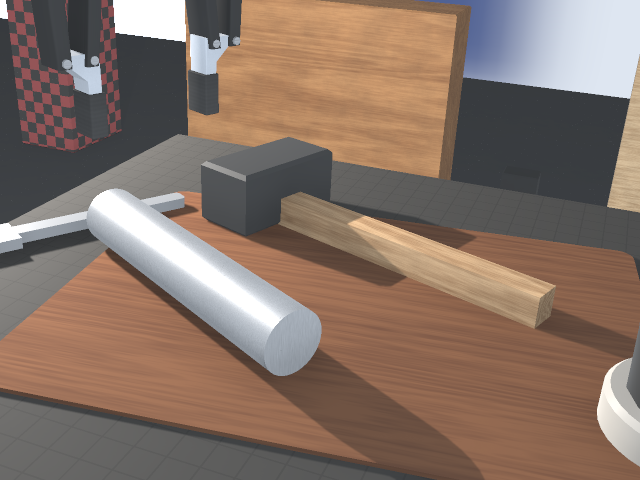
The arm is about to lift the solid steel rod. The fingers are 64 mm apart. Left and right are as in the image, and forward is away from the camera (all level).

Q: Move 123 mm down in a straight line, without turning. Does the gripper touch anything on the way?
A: Yes
